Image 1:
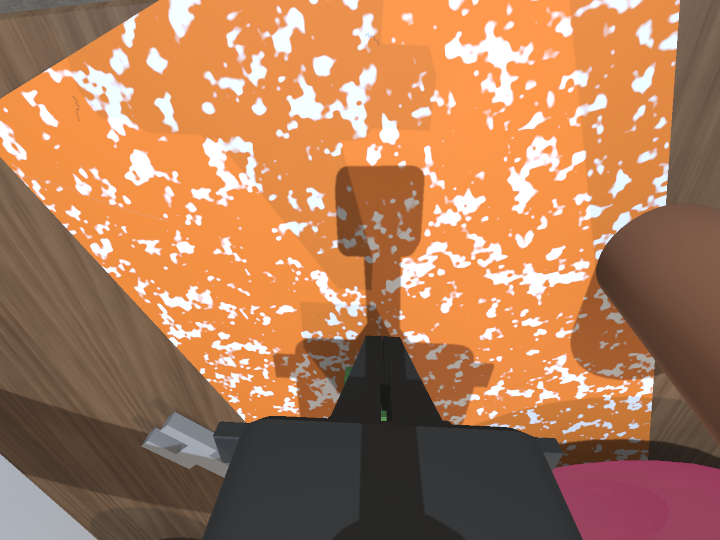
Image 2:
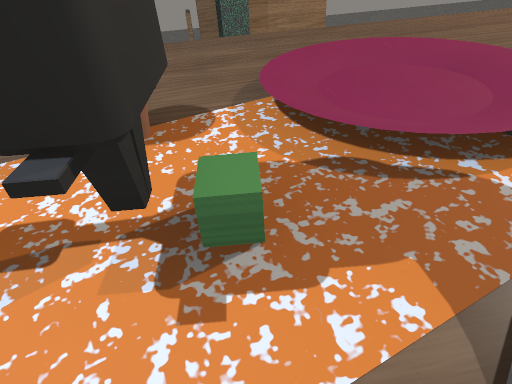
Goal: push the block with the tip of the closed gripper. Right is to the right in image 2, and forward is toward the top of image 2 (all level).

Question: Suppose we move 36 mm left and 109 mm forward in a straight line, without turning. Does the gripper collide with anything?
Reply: Yes.
